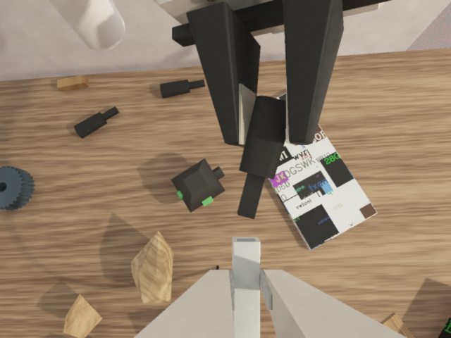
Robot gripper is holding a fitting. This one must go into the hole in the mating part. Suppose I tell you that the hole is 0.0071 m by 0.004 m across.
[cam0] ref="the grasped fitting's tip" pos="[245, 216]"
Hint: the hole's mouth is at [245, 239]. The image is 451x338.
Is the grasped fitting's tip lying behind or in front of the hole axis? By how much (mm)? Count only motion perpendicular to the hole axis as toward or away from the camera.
behind, 3.7 mm
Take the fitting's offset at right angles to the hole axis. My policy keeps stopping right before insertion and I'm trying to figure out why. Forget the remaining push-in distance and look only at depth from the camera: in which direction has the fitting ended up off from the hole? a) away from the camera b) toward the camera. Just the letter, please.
a
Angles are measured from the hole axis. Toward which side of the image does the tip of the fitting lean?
Left
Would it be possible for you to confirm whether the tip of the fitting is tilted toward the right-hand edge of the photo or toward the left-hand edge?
It is tilted toward the left-hand edge.
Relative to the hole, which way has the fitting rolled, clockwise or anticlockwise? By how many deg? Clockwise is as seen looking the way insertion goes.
Unclear from this view: somewhere between 5.0° clockwise and 23.0° anticlockwise. I'd look again from closer, or from another side.
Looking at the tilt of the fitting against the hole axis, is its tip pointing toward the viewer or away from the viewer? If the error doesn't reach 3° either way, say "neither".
neither
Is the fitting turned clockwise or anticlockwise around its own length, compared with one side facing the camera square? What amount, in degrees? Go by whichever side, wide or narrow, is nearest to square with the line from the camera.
Hard to tell from this view: somewhere between 8.0° clockwise and 20.0° anticlockwise. A closer look or another angle would help.
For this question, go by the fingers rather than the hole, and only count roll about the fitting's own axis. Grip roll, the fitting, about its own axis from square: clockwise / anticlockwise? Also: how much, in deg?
Can't tell exactly from this view: probably between 20.0° anticlockwise and 48.0° anticlockwise. I'd look again from closer, or from another side.
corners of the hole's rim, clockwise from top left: [236, 238], [254, 238], [255, 241], [237, 241]
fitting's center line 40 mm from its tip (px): [270, 120]
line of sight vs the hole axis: 74.3°
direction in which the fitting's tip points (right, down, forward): [-0.25, 0.97, 0.02]
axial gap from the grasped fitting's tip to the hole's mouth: 8.5 mm
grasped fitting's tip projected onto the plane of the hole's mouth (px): [245, 237]
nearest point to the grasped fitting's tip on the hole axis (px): [245, 218]
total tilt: 14.5°
